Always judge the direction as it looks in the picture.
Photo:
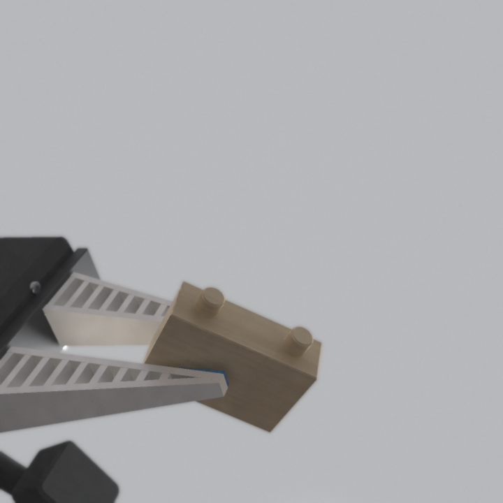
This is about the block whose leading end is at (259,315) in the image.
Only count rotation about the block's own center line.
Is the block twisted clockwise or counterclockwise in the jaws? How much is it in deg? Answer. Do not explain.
Counterclockwise, 8°
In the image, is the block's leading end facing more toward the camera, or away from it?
Toward
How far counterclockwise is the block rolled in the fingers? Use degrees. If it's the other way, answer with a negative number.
8
